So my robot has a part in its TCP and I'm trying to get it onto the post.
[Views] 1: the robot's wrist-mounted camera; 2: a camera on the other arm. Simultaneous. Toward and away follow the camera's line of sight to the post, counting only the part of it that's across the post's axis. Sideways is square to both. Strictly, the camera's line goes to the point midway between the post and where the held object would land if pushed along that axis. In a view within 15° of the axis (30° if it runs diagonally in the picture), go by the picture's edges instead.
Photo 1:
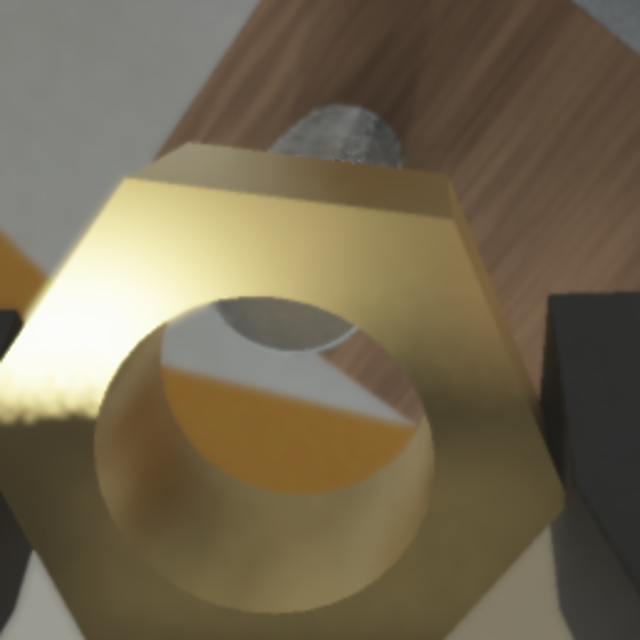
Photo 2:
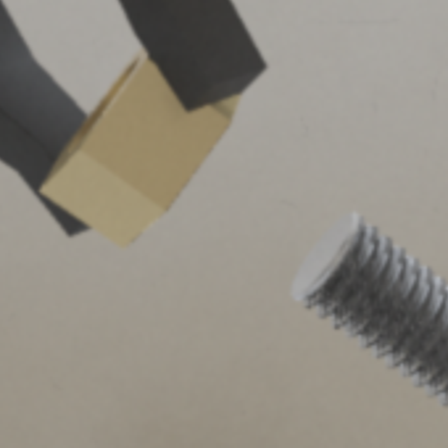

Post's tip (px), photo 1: [289, 265]
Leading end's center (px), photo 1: [295, 369]
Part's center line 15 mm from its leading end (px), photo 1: [267, 448]
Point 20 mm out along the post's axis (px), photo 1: [259, 321]
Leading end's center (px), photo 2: [186, 164]
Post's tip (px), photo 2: [322, 253]
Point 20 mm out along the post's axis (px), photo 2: [231, 187]
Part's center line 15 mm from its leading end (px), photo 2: [113, 111]
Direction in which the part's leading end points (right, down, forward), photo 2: [0.74, 0.55, 0.39]
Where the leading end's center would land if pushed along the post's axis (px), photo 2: [313, 257]
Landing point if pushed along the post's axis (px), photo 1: [328, 279]
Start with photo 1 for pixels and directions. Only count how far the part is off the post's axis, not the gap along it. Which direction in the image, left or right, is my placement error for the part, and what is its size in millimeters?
Right, 4 mm
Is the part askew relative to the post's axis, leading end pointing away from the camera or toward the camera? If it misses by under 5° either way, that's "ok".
ok
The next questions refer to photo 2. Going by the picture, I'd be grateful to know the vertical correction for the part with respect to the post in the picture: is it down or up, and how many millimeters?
Up, 2 mm
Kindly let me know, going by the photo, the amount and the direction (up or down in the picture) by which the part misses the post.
Down, 2 mm
